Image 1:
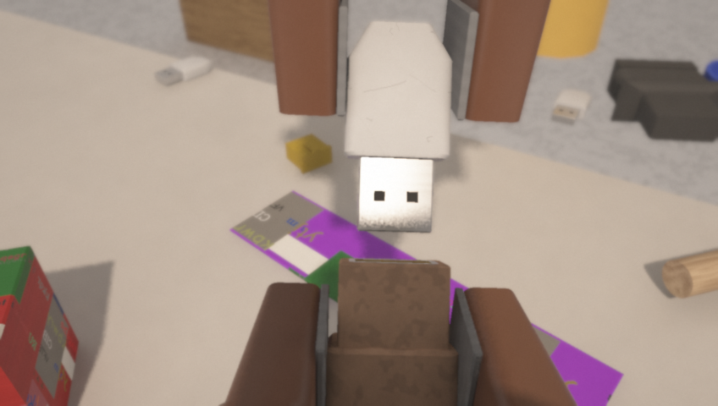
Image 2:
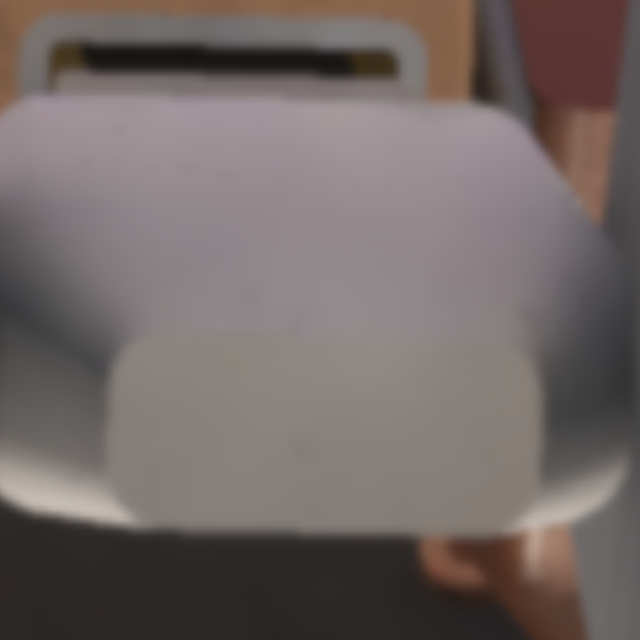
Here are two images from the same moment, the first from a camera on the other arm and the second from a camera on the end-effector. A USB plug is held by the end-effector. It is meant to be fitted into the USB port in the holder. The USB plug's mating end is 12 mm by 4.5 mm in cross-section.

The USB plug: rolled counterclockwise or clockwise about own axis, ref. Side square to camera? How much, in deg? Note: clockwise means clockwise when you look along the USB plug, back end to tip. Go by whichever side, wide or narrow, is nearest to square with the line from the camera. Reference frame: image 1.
5° counterclockwise

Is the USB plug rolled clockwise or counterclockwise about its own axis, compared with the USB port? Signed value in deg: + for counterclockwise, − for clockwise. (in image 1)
0

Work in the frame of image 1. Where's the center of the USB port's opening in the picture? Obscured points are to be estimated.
(392, 261)

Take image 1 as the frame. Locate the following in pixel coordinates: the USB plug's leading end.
(393, 231)

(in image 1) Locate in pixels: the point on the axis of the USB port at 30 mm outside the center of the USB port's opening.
(397, 79)

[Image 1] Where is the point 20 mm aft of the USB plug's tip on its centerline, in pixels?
(397, 110)

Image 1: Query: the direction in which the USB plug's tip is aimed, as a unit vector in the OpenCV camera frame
[-0.03, 1.00, -0.01]

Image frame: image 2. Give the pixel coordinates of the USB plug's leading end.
(231, 141)

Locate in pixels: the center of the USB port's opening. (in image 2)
(222, 113)

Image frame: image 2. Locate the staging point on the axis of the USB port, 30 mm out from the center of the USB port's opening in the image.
(292, 329)

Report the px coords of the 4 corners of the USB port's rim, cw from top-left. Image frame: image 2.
(48, 39), (399, 48), (396, 187), (45, 179)

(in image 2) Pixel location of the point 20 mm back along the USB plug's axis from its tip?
(278, 289)

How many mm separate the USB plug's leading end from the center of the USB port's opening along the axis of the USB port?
4.9 mm

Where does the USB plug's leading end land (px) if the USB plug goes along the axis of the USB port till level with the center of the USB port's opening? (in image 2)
(222, 114)

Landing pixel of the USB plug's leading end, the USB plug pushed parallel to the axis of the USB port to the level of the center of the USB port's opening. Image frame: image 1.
(392, 261)
